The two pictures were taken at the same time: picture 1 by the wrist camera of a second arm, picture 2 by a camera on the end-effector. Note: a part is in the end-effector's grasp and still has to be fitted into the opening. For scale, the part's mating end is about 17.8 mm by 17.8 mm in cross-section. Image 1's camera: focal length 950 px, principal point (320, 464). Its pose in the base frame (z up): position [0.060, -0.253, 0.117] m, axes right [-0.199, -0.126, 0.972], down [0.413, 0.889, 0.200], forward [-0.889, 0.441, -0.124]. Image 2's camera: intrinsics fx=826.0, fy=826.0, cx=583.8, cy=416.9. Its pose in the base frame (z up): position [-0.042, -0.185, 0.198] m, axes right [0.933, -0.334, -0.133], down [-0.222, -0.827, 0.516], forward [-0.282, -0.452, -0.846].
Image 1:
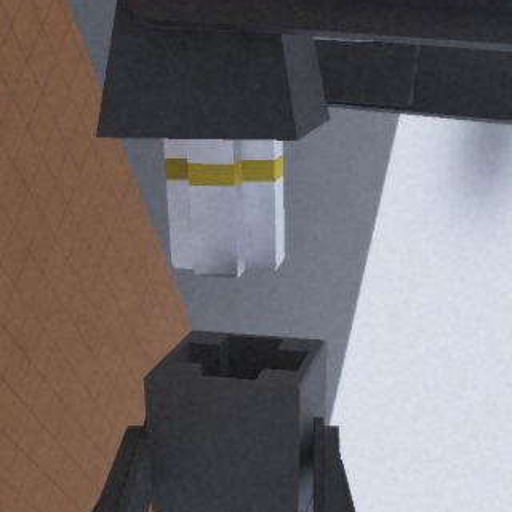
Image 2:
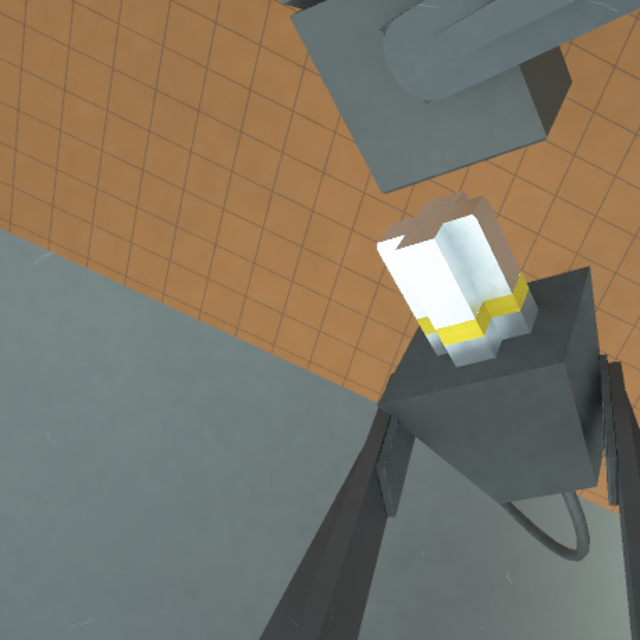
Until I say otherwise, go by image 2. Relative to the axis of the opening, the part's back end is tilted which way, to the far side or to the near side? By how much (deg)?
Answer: 1° to the far side
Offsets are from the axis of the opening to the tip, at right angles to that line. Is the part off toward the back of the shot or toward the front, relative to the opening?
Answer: Toward the back
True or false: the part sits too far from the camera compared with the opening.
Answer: True
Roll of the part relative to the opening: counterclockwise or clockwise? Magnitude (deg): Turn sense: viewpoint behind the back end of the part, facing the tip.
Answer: 2° counterclockwise
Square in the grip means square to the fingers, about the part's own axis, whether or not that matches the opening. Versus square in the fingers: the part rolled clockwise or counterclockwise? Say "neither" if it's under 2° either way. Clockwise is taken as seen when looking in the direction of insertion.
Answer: Counterclockwise
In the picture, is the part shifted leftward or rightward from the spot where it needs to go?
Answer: It's shifted leftward.
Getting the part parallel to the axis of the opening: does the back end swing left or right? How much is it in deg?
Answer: 1° left
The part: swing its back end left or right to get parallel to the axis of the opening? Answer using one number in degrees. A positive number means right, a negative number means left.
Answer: -1
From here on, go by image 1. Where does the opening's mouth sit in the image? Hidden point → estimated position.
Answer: (240, 356)
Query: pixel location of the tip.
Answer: (229, 264)
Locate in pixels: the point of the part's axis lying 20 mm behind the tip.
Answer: (223, 140)
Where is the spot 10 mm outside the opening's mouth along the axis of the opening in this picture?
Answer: (239, 294)
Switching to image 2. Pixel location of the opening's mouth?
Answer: (483, 137)
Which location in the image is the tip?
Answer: (430, 219)
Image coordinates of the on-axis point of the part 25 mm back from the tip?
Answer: (494, 346)
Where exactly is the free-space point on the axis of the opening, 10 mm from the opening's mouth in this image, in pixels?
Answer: (511, 202)
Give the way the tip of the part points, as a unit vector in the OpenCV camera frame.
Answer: [-0.35, -0.75, -0.56]
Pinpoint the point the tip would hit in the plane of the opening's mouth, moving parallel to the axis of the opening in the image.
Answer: (398, 156)
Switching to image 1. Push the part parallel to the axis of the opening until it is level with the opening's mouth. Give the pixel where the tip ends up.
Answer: (230, 325)
